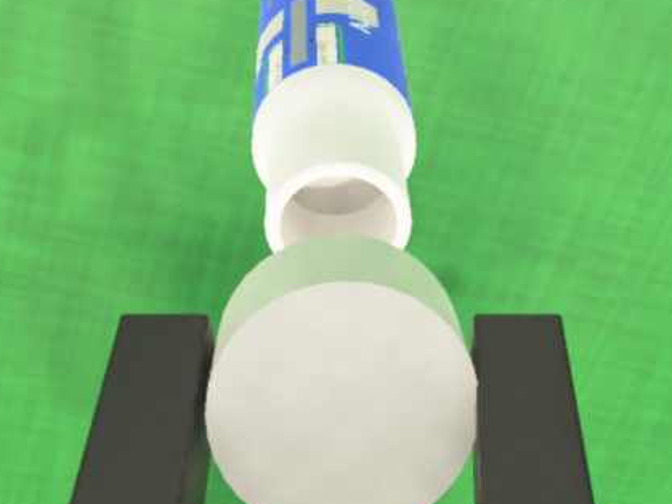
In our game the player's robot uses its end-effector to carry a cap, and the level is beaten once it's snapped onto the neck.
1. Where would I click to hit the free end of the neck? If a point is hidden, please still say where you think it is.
[338, 225]
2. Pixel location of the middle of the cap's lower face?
[339, 349]
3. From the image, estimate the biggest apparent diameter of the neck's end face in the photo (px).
146
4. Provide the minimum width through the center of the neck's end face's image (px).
120
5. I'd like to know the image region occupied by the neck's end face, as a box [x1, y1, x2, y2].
[265, 164, 411, 284]
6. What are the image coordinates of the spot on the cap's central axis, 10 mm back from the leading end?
[342, 396]
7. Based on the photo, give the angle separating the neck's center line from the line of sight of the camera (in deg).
35
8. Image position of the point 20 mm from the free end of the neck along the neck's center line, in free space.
[344, 337]
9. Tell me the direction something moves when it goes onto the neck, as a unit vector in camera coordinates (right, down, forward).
[-0.08, -0.47, 0.88]
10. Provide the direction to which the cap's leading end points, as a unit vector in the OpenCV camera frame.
[-0.09, -0.17, 0.98]
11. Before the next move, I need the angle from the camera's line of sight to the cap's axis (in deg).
23
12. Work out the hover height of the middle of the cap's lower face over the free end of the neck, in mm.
31.5
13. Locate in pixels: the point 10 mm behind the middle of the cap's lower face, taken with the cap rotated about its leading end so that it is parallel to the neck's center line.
[343, 428]
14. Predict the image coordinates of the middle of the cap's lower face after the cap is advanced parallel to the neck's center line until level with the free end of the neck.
[330, 166]
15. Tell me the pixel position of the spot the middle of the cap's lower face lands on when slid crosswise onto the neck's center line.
[348, 417]
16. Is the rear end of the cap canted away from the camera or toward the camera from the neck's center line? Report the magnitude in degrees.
18° toward
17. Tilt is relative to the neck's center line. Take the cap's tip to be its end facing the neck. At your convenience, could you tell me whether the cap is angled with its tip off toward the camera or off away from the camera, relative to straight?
Away
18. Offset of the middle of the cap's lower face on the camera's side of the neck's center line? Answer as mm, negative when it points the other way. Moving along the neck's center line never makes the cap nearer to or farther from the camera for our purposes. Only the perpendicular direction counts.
8.2
